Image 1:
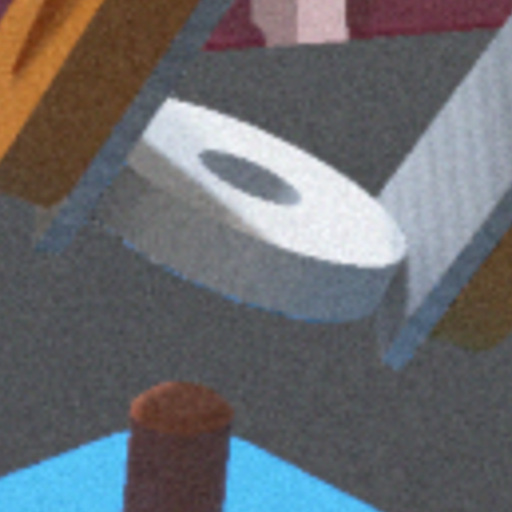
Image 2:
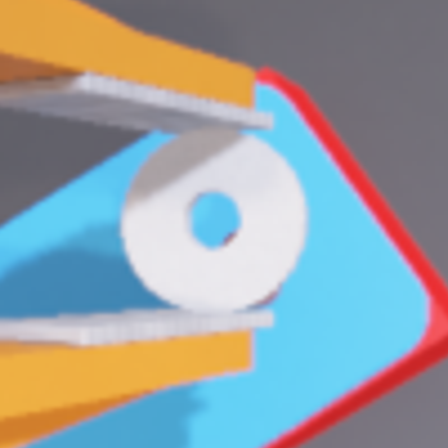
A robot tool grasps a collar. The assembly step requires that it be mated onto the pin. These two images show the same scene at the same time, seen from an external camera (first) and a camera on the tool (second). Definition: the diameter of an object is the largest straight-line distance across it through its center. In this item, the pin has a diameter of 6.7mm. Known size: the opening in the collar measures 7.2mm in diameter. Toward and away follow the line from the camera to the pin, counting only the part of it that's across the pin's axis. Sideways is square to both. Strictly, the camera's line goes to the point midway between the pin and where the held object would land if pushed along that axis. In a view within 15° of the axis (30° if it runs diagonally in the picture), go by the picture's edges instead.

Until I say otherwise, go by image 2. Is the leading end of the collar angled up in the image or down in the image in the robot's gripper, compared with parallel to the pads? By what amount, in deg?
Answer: Hard to tell from this view: somewhere between 22° up and 7° down. I'd look again from closer, or from another side.

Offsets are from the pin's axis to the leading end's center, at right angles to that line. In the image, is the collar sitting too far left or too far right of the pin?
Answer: Left

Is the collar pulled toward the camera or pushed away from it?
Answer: pulled

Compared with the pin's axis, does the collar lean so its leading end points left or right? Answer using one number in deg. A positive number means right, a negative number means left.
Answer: 8

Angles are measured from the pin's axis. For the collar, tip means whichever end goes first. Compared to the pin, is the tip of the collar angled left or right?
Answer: Right.

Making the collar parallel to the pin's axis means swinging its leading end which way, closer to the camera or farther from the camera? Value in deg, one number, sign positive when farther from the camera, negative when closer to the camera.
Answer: -20

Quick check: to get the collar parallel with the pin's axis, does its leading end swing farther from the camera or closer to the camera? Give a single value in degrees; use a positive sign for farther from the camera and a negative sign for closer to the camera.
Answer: -20

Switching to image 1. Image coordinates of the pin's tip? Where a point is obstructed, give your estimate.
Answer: [183, 398]

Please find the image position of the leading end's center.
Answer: [221, 236]

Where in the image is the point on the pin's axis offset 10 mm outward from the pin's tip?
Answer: [195, 263]

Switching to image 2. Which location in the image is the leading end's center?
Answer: [218, 221]

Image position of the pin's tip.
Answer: [243, 248]

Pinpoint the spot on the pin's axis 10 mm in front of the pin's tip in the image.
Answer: [231, 219]

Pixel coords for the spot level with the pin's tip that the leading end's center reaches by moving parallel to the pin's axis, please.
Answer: [234, 257]

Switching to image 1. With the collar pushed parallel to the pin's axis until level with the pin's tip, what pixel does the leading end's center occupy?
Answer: [205, 406]

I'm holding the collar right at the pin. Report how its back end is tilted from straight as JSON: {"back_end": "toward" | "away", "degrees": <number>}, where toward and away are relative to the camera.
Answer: {"back_end": "away", "degrees": 5}
